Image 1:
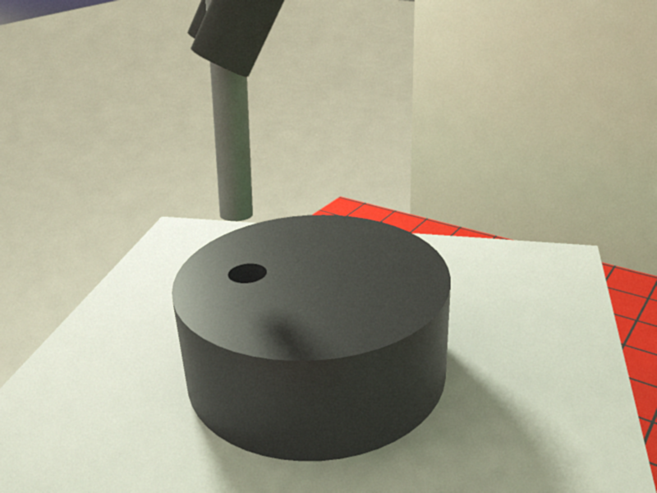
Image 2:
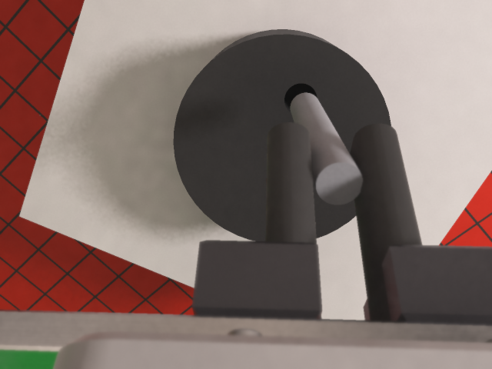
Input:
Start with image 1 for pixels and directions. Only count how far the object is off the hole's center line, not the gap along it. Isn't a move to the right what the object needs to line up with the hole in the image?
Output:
Yes

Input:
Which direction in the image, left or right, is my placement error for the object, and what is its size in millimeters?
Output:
Left, 1.4 mm

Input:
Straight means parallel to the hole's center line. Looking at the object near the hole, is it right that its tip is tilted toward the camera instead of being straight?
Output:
Yes

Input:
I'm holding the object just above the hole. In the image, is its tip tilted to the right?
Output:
No

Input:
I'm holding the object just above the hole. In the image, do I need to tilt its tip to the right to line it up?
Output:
Yes

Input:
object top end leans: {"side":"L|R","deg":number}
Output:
{"side":"R","deg":3}
